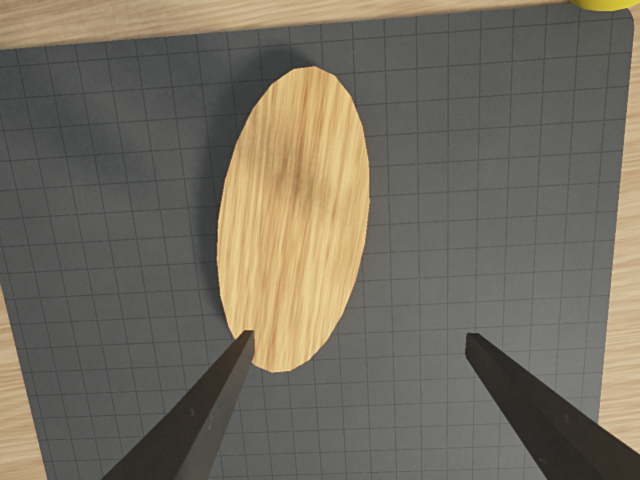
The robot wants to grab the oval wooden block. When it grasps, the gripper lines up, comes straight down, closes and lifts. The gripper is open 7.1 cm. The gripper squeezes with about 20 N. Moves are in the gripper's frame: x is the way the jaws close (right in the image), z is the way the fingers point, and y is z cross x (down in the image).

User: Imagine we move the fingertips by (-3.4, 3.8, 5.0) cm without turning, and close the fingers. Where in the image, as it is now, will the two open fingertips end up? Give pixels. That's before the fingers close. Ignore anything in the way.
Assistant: (210, 365) and (353, 367)

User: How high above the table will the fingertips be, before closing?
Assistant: 0.7 cm

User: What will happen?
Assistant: It slips out as the fingers close.

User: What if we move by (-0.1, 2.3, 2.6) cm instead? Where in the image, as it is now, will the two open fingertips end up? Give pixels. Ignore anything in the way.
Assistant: (266, 363) and (435, 365)

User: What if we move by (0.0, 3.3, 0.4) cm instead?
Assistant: (260, 418) and (454, 421)

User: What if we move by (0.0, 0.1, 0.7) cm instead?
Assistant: (259, 333) and (457, 335)

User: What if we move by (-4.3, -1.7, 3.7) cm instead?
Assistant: (172, 263) and (335, 264)

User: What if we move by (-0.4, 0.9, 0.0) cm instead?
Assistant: (242, 365) and (450, 368)

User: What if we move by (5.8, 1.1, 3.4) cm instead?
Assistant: (404, 330) and (571, 332)

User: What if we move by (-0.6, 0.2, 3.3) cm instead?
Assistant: (257, 310) and (423, 312)
